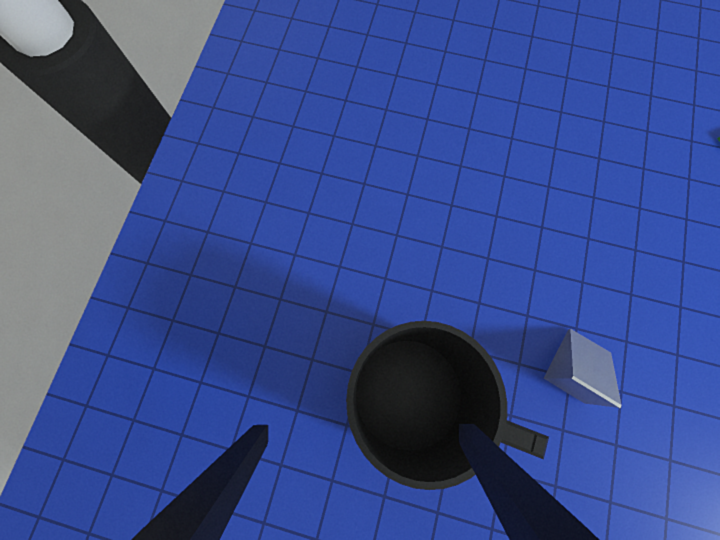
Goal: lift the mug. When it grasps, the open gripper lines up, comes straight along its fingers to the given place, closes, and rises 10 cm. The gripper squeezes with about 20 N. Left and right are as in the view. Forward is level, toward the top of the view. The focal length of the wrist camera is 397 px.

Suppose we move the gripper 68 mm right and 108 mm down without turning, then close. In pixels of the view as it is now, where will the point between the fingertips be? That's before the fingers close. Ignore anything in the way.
[480, 406]

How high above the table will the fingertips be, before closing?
59 mm

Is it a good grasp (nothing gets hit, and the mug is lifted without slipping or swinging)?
Yes

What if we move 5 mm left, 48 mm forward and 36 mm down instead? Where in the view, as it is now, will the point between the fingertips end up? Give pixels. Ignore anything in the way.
[352, 303]

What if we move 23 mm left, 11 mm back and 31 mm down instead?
[302, 451]

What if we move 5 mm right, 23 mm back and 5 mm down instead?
[379, 508]

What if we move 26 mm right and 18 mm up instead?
[459, 442]

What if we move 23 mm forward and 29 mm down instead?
[363, 360]

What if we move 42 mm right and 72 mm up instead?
[662, 503]

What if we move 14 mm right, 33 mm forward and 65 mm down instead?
[391, 342]
